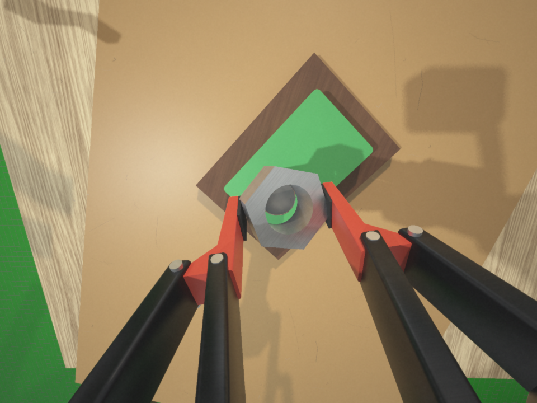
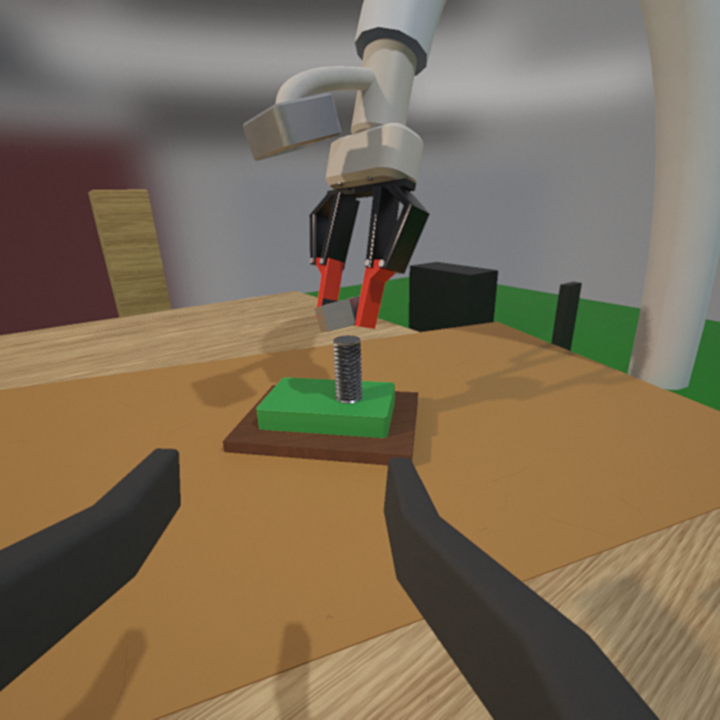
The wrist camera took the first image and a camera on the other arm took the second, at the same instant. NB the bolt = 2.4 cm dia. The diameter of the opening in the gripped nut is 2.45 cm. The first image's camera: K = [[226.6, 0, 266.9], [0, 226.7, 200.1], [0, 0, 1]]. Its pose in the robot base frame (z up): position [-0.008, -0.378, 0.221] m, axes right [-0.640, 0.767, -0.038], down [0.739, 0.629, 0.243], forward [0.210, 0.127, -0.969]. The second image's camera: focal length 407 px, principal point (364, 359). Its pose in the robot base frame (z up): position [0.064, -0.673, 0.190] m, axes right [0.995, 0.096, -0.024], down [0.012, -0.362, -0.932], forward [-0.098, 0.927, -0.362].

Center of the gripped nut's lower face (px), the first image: (277, 203)
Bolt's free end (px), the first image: (277, 198)
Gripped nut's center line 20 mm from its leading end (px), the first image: (289, 209)
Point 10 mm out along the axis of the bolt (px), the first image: (277, 202)
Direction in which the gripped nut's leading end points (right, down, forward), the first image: [-0.26, -0.15, 0.95]
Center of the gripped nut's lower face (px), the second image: (346, 325)
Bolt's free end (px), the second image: (346, 339)
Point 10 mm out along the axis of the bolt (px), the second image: (346, 327)
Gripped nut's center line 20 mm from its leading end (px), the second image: (339, 301)
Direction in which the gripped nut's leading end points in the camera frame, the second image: [0.26, 0.95, 0.16]
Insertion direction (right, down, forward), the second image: [0.02, 0.93, 0.36]
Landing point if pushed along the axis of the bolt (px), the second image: (346, 339)
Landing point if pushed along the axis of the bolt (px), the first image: (277, 198)
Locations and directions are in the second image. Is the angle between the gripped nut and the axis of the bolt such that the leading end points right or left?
Right
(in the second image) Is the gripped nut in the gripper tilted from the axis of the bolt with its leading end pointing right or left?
Right
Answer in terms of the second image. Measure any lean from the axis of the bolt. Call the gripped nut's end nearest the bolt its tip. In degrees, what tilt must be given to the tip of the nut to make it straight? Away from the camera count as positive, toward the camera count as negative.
+12°
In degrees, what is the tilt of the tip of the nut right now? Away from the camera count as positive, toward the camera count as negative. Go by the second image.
-12°
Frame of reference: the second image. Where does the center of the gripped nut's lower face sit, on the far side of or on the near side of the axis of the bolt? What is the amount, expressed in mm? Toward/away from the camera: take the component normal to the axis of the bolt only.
0 mm
